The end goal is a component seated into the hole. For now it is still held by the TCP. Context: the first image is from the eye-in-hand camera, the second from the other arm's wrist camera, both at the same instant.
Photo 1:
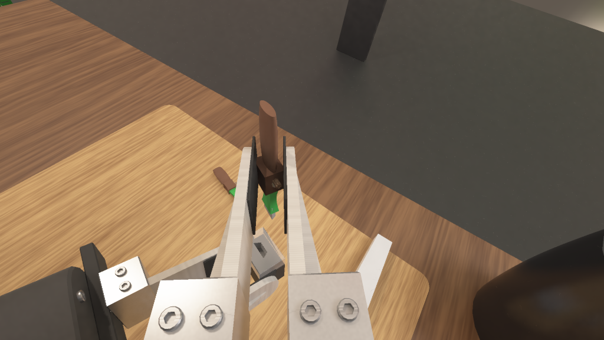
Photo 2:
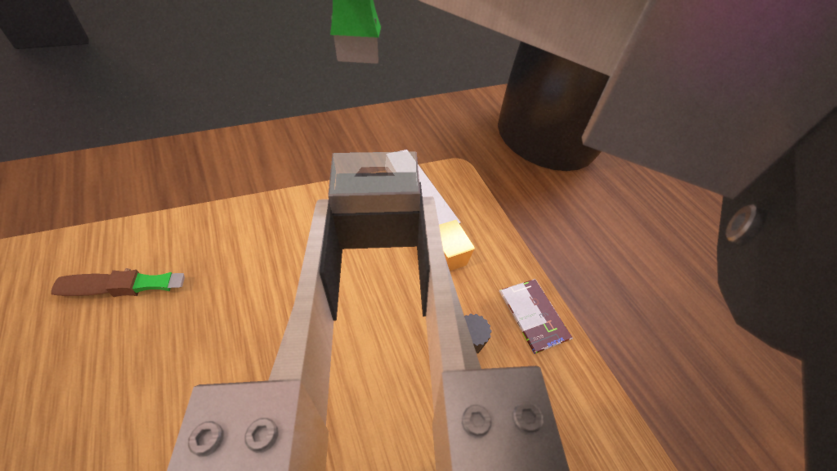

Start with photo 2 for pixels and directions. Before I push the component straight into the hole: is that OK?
Not yet. Twist the component 6° anticlockwise, as seen from its back end. Move the component 1 mm to the right and 7 mm nearer to the camera. Then push it straight in.
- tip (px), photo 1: [270, 212]
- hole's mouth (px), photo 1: [261, 248]
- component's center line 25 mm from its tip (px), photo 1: [269, 177]
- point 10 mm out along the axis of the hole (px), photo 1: [260, 239]
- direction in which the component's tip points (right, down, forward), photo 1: [-0.07, 0.68, 0.73]
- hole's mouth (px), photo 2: [374, 171]
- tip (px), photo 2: [358, 59]
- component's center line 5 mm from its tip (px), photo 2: [356, 35]
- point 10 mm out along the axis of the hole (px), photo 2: [371, 140]
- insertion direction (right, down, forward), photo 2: [-0.03, 0.60, 0.80]
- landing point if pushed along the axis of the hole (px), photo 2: [367, 153]
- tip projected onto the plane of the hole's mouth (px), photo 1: [270, 239]
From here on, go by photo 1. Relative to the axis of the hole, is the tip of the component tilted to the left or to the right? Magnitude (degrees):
0°
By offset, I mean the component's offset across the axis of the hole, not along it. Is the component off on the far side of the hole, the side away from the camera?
Yes
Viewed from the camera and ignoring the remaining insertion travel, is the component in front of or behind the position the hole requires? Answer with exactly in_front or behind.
behind
